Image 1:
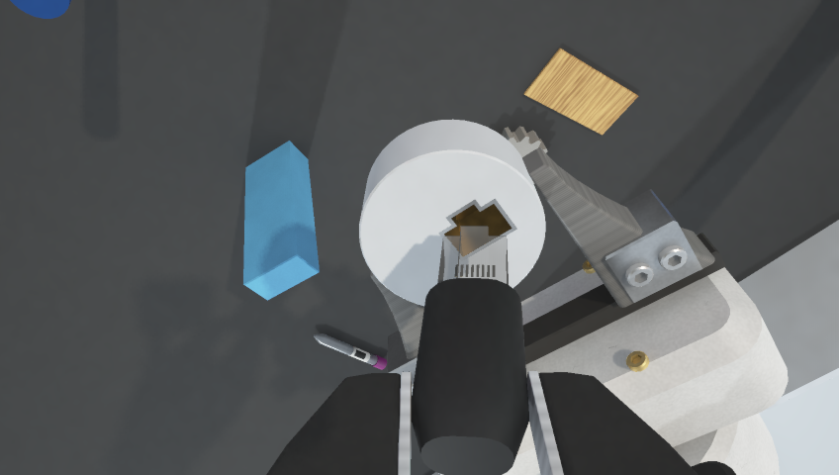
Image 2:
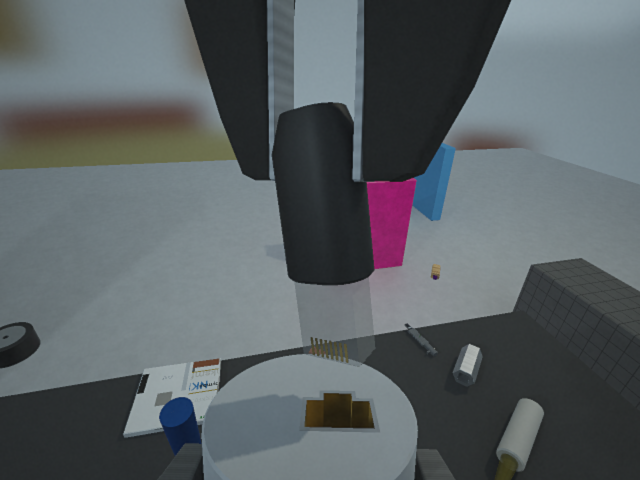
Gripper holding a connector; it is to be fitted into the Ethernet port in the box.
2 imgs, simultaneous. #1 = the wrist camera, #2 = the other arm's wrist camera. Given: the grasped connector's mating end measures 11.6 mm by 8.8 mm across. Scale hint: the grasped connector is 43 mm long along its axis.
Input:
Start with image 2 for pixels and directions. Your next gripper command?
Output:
Swing the connector's rear end 7° right, pivoting on its tip. Twist it 32° counterclockwise, as seen from its rear end. Move the connector 3 mm towards the camera. Then guide it straight in.
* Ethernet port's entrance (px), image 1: [477, 231]
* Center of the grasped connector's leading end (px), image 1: [475, 249]
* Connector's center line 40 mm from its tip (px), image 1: [467, 437]
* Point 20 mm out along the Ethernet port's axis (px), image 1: [488, 290]
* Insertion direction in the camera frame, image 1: [0.00, -0.53, 0.85]
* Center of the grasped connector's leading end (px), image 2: [339, 352]
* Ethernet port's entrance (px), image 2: [338, 413]
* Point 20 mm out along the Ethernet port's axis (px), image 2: [341, 310]
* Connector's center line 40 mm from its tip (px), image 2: [314, 129]
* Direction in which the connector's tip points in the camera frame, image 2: [0.11, 0.98, 0.16]
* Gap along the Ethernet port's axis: 11 mm
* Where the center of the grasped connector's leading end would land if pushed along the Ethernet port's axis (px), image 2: [338, 403]
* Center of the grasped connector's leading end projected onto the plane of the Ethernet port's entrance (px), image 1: [470, 221]
